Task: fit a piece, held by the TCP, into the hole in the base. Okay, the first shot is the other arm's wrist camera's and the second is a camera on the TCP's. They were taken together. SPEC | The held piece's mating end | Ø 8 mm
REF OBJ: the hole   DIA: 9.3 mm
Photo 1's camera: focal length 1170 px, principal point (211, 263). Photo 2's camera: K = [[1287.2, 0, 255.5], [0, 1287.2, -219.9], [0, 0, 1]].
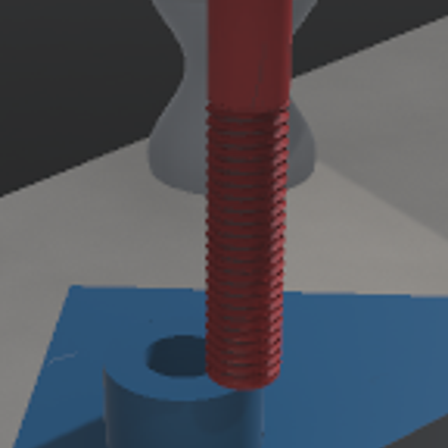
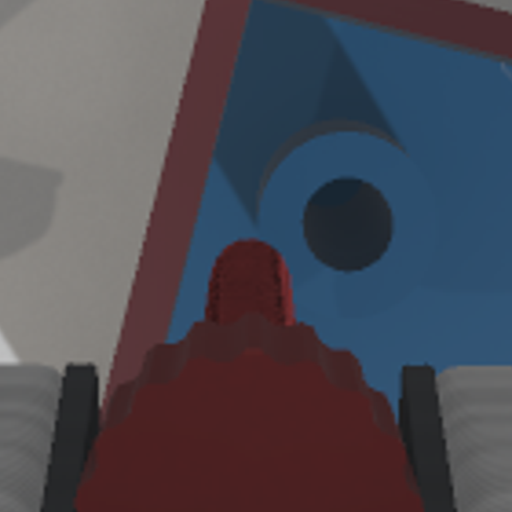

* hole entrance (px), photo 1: (184, 355)
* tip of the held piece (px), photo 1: (243, 371)
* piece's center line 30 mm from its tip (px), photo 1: (248, 93)
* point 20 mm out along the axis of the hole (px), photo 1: (182, 190)
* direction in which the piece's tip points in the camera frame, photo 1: [0.00, 0.90, 0.44]
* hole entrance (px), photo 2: (348, 224)
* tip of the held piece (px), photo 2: (249, 279)
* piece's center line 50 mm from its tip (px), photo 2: (248, 480)
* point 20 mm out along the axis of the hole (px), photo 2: (365, 270)
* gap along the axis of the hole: 3.4 mm
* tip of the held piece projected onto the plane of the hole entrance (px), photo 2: (250, 271)
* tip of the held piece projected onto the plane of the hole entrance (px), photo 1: (242, 399)
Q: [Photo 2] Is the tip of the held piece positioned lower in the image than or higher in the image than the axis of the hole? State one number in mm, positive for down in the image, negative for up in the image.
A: 4.5
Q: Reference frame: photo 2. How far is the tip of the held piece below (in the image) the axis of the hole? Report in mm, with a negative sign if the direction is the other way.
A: 4.5
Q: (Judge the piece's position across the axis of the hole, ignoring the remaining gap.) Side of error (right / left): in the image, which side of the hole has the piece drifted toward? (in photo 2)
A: Left
